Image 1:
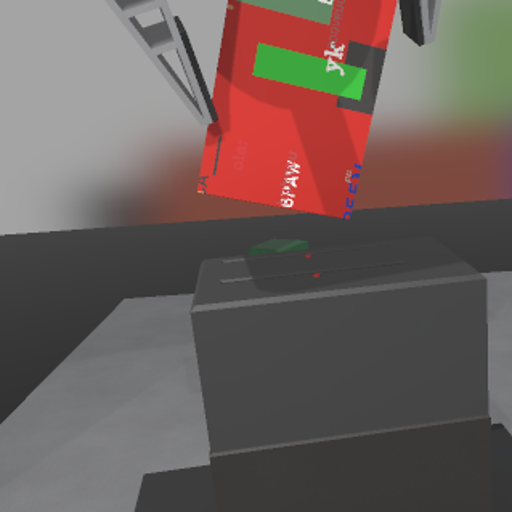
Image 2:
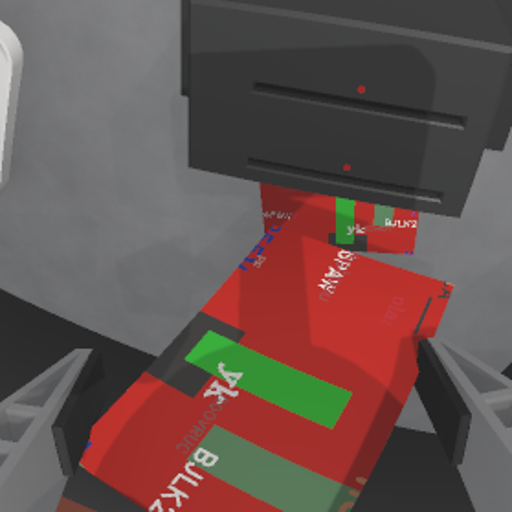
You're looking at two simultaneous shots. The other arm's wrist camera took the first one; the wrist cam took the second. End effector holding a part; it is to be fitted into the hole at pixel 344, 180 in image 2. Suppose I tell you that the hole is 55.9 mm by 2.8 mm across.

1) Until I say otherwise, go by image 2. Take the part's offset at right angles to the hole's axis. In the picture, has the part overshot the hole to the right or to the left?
It has overshot to the right.
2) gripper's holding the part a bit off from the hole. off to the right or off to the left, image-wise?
to the right
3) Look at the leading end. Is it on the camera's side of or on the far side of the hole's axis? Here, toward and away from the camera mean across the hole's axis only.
Far side
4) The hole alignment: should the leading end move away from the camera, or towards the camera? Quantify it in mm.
Towards, 13.8 mm
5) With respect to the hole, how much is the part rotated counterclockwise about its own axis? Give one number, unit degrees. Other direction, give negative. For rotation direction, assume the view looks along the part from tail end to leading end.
5
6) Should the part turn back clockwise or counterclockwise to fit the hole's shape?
clockwise
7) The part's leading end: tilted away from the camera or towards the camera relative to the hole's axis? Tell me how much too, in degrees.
0°
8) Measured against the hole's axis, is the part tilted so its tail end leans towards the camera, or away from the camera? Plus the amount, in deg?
0°
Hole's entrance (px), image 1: (307, 253)
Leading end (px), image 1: (275, 206)
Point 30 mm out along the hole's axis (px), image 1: (299, 163)
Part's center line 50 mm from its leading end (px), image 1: (303, 58)
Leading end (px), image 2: (360, 255)
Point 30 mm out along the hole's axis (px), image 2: (329, 257)
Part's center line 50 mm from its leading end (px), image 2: (269, 396)
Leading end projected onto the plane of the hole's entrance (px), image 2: (365, 220)
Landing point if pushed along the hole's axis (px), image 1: (280, 247)
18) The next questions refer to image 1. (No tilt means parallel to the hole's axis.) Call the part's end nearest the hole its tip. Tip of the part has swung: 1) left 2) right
1
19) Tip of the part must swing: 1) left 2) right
2
